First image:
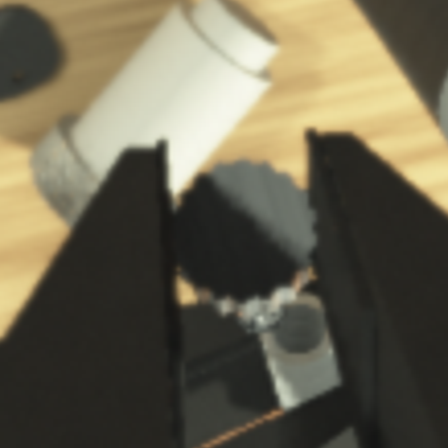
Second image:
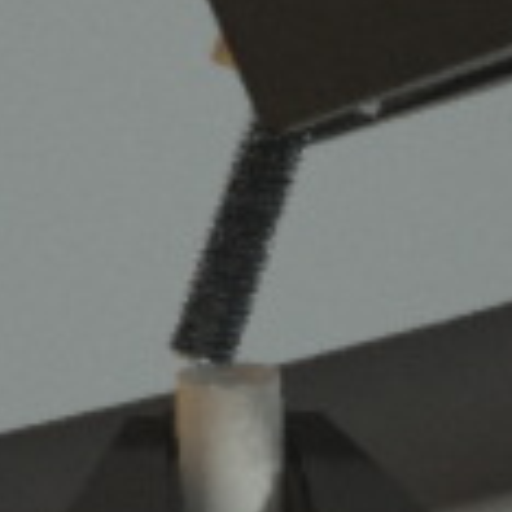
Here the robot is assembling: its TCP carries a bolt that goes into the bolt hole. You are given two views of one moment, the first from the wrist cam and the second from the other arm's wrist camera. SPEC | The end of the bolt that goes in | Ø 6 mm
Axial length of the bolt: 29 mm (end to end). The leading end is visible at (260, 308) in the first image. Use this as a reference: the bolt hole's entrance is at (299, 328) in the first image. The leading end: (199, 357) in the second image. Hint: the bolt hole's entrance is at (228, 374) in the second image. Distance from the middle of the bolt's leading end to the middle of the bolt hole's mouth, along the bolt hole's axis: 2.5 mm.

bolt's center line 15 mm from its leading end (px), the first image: (252, 270)
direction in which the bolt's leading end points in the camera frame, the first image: [0.10, 0.53, 0.84]
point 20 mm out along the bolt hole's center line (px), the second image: (223, 146)
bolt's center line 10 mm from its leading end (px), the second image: (237, 246)
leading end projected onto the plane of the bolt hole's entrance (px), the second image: (200, 386)
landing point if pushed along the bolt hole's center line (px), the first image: (264, 320)

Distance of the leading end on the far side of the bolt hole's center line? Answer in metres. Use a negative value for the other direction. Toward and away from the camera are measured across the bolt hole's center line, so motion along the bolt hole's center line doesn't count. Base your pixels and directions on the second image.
-0.0036

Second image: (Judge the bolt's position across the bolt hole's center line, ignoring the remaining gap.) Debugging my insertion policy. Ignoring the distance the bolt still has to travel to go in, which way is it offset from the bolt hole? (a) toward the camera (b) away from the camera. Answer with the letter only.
a

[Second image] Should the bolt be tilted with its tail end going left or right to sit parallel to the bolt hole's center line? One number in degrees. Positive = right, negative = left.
-20

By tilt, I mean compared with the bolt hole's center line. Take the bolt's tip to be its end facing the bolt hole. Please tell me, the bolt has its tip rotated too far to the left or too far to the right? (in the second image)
Too far to the left.

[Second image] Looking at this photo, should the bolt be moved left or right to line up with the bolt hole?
It should be moved right.
